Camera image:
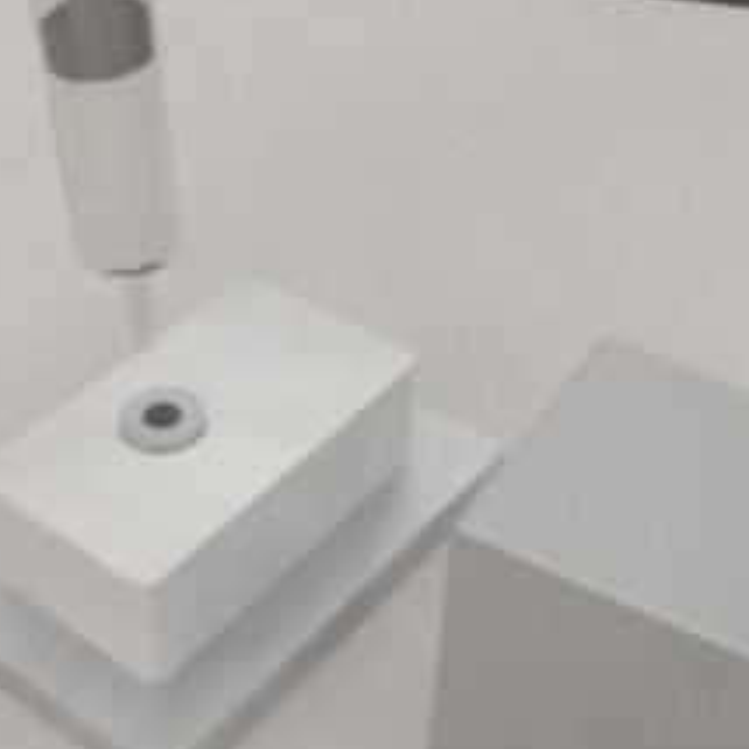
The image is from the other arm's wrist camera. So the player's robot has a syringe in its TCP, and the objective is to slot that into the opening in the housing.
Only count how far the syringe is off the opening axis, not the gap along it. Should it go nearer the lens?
Yes
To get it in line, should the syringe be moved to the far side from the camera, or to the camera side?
To the camera side, 4 mm.
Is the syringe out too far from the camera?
Yes
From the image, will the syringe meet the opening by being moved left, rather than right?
No
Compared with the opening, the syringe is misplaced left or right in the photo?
Left
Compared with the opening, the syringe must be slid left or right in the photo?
Right
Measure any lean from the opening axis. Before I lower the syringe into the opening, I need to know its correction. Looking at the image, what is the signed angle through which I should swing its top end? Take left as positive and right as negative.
-3.5°
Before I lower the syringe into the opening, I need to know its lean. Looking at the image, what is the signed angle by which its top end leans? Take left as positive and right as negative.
3.5°
